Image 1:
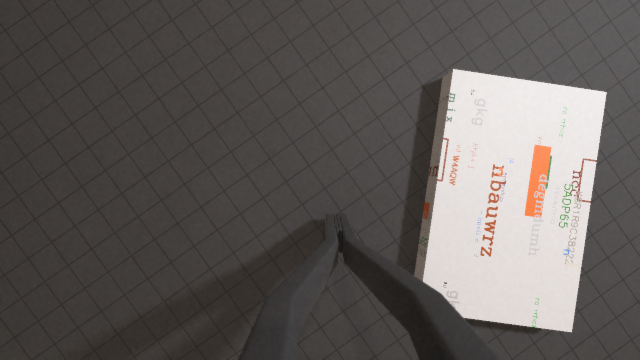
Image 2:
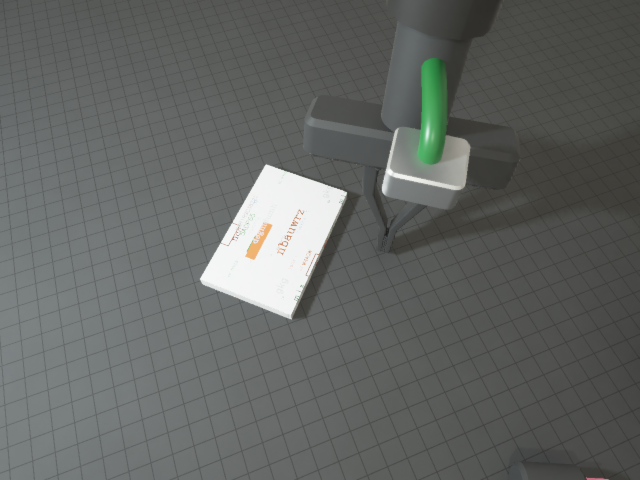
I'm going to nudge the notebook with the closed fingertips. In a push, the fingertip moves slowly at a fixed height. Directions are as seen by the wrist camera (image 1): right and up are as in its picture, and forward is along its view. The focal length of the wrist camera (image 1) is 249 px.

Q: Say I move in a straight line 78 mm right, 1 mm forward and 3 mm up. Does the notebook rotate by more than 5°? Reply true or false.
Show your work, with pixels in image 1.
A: The push goes from [336, 224] to [481, 218].
In image 1, it goes mostly right.
The center of mass is at [504, 200].
The push's line passes below the center of mass.
Pushing right, below the center of mass, turns it counterclockwise.
Answer: true
